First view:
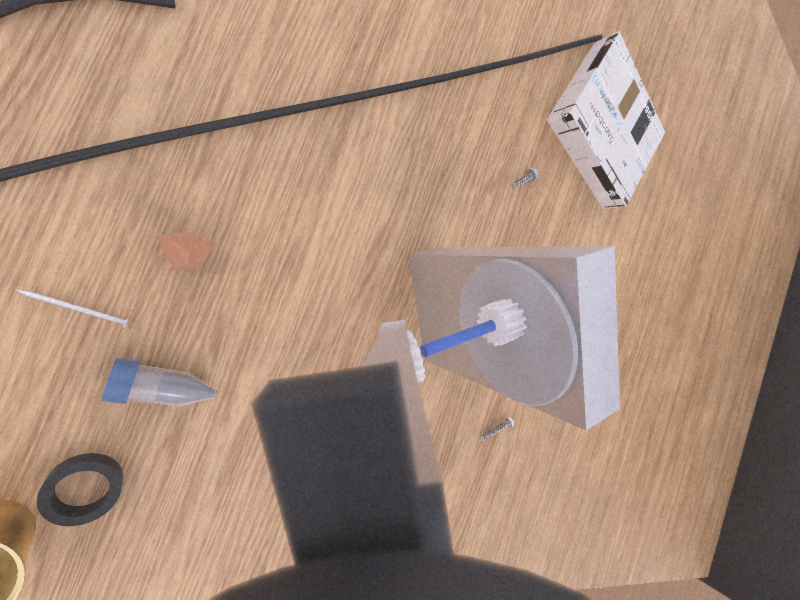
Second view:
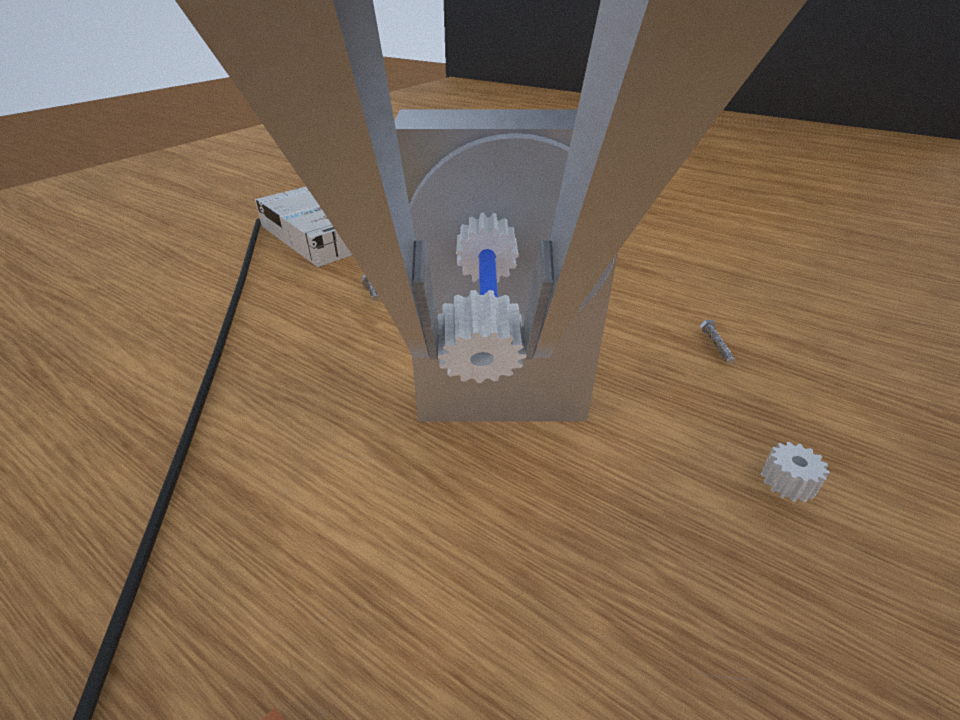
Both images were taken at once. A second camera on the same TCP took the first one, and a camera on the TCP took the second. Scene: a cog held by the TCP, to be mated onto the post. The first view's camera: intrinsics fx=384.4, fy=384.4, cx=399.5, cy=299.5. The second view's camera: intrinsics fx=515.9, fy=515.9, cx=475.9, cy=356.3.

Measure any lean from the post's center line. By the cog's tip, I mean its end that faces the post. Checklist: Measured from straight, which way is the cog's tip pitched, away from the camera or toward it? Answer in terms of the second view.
The tip is pitched 17° toward the camera.

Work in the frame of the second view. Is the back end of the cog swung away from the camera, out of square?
Yes

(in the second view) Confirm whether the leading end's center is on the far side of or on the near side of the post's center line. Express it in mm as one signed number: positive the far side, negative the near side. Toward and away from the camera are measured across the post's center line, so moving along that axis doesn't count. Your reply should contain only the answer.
-8.1

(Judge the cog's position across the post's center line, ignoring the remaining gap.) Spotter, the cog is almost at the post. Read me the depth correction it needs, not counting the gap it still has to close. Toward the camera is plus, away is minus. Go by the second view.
-8.1 mm

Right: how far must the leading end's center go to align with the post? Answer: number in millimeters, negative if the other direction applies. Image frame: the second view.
2.7
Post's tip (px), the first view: (423, 351)
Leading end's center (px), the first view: (416, 355)
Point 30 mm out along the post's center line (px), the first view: (365, 373)
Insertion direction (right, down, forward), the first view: [0.85, -0.24, 0.47]
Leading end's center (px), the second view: (479, 318)
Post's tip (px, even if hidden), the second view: (489, 324)
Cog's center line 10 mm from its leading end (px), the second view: (481, 349)
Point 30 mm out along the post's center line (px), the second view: (492, 395)
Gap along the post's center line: 8.9 mm
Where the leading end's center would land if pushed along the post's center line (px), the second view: (479, 300)
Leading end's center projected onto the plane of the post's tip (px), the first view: (433, 349)
